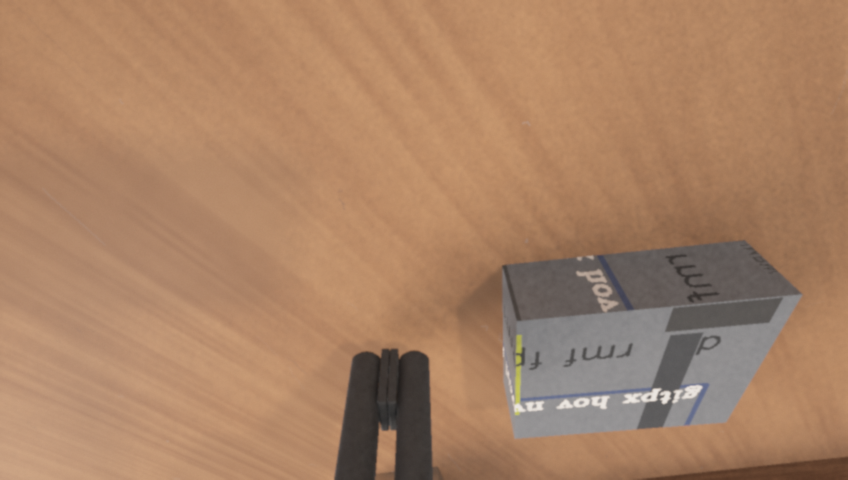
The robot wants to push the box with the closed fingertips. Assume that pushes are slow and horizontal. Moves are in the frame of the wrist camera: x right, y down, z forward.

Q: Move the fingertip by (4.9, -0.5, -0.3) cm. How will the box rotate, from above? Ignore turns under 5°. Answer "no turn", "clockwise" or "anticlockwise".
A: no turn

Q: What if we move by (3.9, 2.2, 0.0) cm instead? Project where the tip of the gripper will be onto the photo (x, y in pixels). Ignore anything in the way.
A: (517, 434)
